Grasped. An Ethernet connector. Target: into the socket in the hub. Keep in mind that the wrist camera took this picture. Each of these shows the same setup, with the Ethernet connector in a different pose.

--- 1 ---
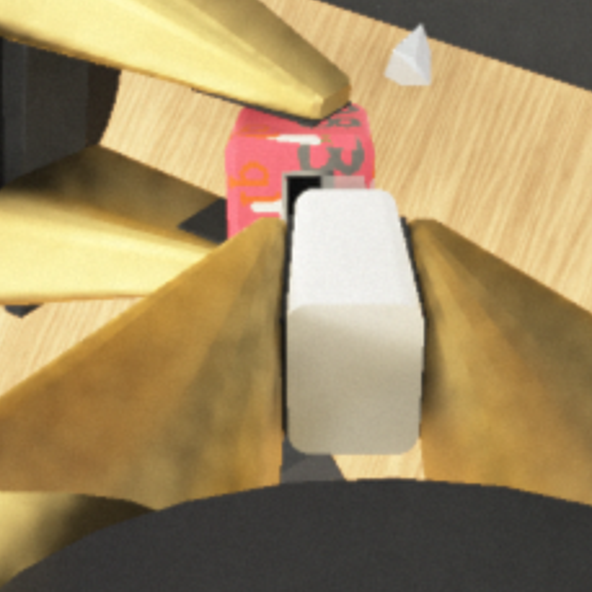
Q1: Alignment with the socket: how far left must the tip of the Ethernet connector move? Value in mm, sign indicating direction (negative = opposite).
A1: +5
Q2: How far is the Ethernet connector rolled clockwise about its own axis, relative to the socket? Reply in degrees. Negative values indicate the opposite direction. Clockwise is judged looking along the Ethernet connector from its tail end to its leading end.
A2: +1
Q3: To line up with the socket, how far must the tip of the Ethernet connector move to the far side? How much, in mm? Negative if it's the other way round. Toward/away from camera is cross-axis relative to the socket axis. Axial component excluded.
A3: +1
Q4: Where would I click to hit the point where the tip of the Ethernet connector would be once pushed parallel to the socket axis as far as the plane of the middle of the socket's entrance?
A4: (342, 207)
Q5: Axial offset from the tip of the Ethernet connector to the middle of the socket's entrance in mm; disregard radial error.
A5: 1 mm

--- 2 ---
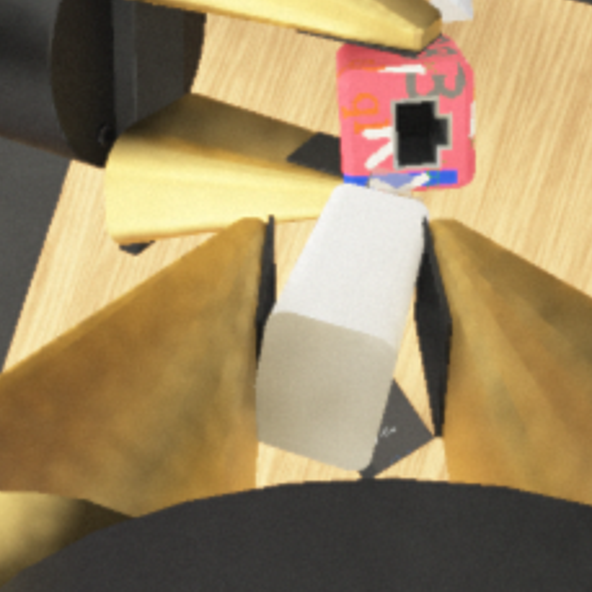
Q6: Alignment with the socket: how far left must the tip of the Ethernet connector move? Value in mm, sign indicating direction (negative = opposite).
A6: -7
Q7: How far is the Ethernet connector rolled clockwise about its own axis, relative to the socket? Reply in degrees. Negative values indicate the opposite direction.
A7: +15
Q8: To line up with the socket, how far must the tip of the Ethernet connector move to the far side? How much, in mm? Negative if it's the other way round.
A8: -3
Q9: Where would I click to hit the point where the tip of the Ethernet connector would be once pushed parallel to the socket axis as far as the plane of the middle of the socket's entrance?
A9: (378, 157)
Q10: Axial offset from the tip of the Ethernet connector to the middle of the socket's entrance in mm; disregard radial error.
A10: 20 mm

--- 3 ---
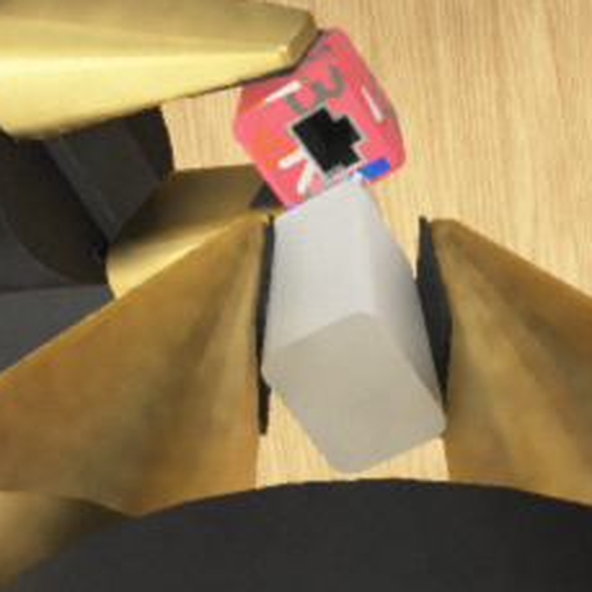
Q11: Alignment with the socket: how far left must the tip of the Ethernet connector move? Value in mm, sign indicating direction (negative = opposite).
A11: +2
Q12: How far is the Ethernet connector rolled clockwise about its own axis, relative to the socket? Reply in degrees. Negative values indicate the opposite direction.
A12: +2
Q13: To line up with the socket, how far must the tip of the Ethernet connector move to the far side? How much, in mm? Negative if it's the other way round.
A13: -4
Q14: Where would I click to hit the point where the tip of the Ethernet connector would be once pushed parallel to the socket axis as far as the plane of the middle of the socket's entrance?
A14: (339, 162)
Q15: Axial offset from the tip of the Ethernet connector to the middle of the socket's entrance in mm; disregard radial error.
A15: 16 mm

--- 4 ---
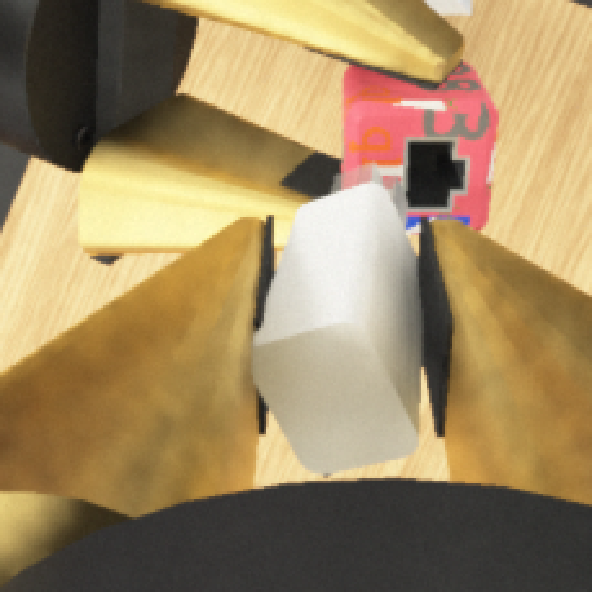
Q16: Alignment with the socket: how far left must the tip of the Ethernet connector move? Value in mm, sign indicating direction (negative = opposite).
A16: -10
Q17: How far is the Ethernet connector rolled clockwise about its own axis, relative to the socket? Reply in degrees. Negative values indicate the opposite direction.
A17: -25
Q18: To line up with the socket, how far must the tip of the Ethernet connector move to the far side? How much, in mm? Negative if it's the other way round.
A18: 0
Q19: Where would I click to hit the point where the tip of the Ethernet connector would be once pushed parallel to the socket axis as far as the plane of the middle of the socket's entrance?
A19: (368, 187)
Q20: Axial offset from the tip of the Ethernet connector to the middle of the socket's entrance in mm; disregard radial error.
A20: 4 mm

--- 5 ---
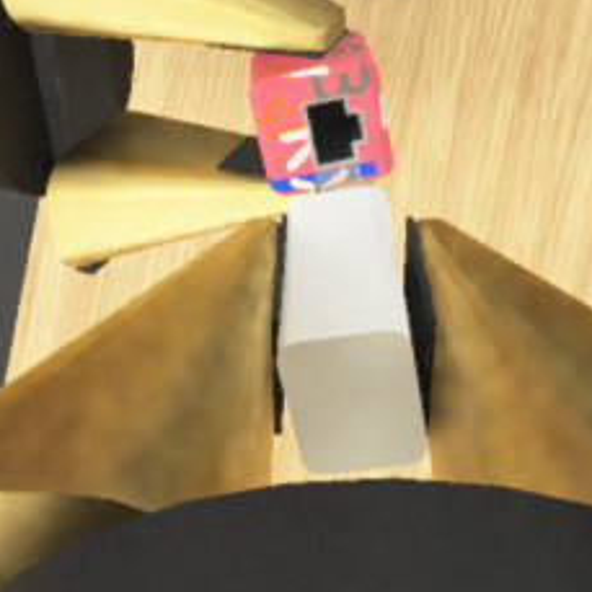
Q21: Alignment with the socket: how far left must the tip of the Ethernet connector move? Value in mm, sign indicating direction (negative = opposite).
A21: 0
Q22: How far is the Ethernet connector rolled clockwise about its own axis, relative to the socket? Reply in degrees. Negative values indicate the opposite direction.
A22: +1
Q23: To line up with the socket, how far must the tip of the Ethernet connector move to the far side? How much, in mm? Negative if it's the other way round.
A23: -2
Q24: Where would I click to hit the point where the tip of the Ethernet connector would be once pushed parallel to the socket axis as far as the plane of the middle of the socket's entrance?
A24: (332, 142)
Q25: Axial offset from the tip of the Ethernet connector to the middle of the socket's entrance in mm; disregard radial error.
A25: 23 mm

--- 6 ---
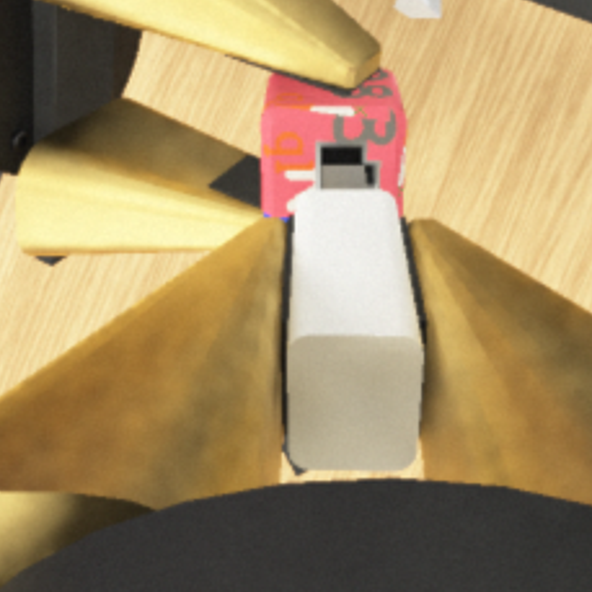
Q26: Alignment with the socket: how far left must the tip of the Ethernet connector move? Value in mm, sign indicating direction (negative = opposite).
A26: 0
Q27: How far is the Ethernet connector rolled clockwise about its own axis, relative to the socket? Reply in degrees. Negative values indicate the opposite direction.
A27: 0
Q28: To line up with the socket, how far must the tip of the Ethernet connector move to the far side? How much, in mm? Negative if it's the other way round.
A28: 0
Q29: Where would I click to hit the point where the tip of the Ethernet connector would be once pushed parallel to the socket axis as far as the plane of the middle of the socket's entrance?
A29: (341, 178)
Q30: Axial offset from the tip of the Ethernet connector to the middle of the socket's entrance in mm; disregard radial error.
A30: 7 mm
